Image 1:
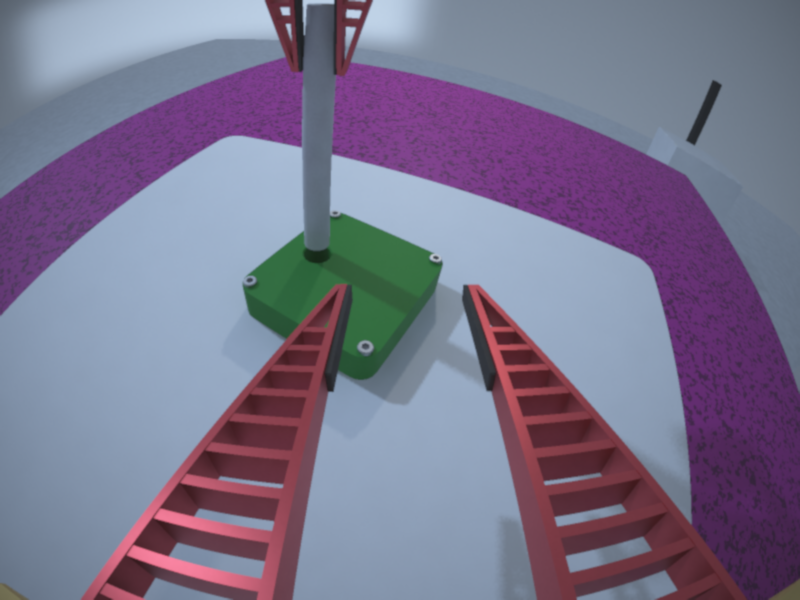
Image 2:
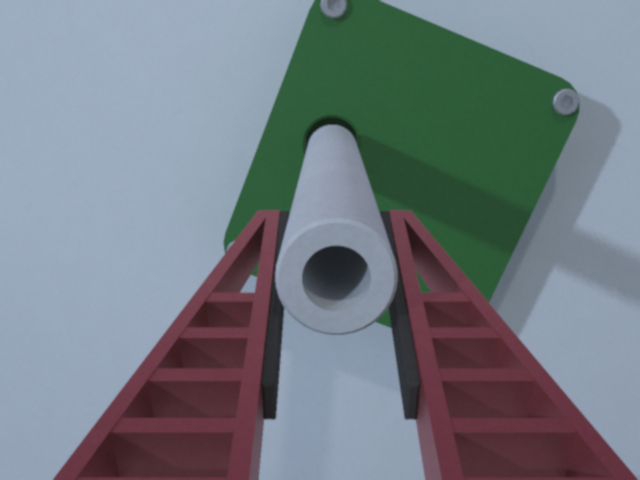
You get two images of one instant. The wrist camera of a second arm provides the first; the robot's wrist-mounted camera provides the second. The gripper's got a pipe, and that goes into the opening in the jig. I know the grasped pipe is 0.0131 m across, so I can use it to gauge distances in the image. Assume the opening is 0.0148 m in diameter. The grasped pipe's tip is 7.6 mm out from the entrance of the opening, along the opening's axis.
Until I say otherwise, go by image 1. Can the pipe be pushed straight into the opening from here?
Yes. It's lined up and straight, so push it straight in.
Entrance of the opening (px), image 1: (317, 253)
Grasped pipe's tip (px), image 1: (317, 242)
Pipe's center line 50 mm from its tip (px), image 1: (317, 154)
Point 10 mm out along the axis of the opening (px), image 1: (317, 238)
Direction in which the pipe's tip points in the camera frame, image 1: [-0.13, 0.68, 0.72]
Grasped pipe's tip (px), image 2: (332, 149)
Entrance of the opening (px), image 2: (331, 144)
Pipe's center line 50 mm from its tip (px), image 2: (333, 180)
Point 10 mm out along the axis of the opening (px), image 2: (332, 149)
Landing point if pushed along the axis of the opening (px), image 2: (331, 146)
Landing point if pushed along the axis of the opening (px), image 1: (317, 253)
